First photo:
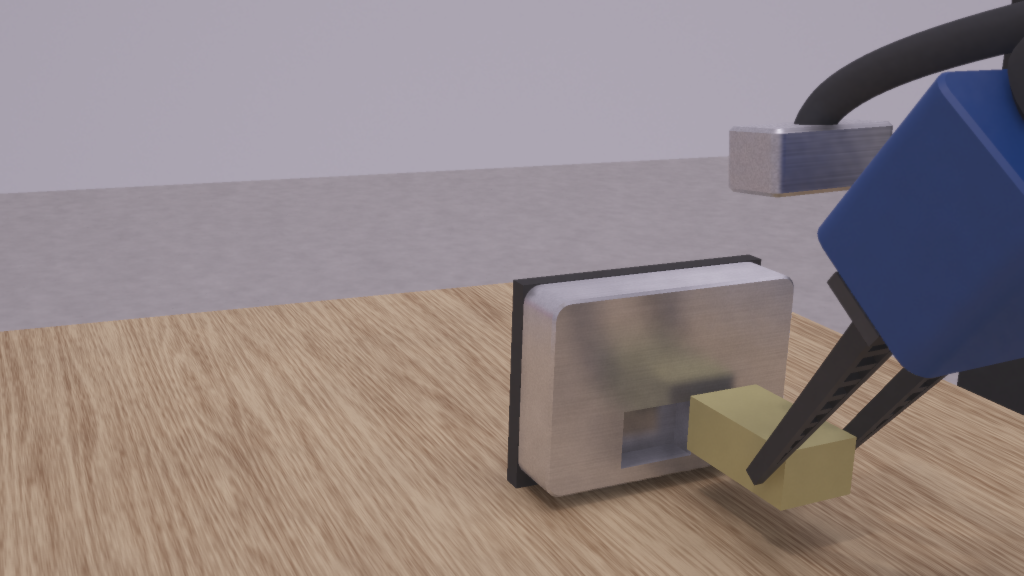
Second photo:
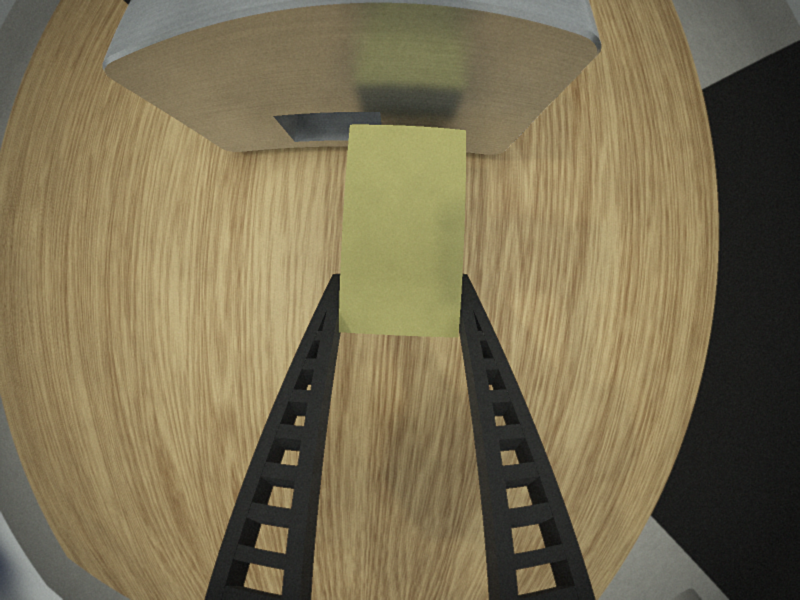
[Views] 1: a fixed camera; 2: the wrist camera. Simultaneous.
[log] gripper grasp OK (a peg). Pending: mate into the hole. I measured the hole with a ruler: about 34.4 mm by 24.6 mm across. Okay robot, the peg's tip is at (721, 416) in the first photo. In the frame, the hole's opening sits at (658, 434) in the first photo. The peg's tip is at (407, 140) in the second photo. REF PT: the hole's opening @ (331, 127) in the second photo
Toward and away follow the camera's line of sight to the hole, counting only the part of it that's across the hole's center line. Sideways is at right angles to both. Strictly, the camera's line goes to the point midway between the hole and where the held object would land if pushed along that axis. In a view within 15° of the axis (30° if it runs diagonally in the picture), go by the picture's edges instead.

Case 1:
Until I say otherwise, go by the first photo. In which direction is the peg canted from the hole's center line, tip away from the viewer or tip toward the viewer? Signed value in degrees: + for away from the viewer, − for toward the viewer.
0
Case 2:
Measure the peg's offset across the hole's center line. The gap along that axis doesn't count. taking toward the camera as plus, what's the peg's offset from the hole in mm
-17.8 mm
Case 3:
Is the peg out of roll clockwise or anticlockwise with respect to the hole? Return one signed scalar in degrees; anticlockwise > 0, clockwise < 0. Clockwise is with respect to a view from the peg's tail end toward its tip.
0
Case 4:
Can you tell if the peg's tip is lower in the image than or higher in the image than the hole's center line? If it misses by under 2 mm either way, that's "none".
higher
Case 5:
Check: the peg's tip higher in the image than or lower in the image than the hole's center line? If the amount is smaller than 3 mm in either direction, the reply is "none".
higher
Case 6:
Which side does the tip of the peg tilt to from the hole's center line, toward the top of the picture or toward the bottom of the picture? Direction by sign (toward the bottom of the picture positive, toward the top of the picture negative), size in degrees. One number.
0
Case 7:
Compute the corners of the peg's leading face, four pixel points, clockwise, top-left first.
(690, 395), (756, 384), (751, 435), (686, 449)
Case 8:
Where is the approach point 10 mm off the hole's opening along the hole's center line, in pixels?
(672, 443)
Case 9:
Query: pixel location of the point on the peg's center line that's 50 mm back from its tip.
(802, 464)
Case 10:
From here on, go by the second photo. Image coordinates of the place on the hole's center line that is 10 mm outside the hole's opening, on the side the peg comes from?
(329, 154)
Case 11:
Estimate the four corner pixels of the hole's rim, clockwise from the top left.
(272, 116), (380, 112), (383, 140), (294, 141)
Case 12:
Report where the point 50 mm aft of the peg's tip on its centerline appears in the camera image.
(400, 298)
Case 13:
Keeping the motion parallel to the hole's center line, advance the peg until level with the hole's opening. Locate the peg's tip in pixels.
(408, 121)
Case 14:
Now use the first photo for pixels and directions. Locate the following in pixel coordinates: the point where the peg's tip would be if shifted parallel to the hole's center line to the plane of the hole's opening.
(711, 410)
